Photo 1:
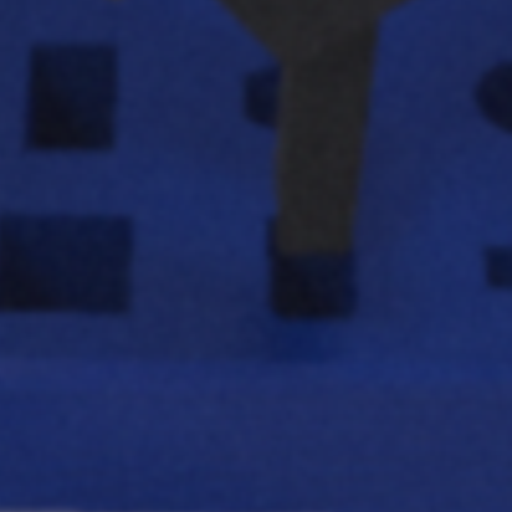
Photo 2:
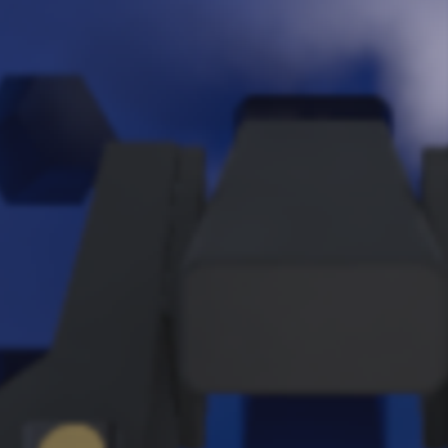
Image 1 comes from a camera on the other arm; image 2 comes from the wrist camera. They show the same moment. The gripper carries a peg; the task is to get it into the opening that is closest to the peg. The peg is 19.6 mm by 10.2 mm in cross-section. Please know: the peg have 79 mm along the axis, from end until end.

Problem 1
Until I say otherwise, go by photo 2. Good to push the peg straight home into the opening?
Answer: Yes. It's lined up and straight, so guide it straight in.
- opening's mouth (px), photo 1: [311, 265]
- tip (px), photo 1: [311, 207]
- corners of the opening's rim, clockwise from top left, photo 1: [265, 211], [351, 212], [360, 321], [270, 320]
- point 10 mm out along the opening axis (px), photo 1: [317, 214]
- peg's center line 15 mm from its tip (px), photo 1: [320, 126]
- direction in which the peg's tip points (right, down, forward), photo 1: [0.05, 0.65, 0.76]
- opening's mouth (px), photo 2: [313, 139]
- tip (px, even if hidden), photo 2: [313, 158]
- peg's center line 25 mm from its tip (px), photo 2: [313, 193]
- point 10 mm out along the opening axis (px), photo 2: [313, 150]
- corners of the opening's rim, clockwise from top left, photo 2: [232, 94], [394, 94], [393, 185], [233, 185]
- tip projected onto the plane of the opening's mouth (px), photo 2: [313, 145]
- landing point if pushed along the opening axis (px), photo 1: [305, 265]
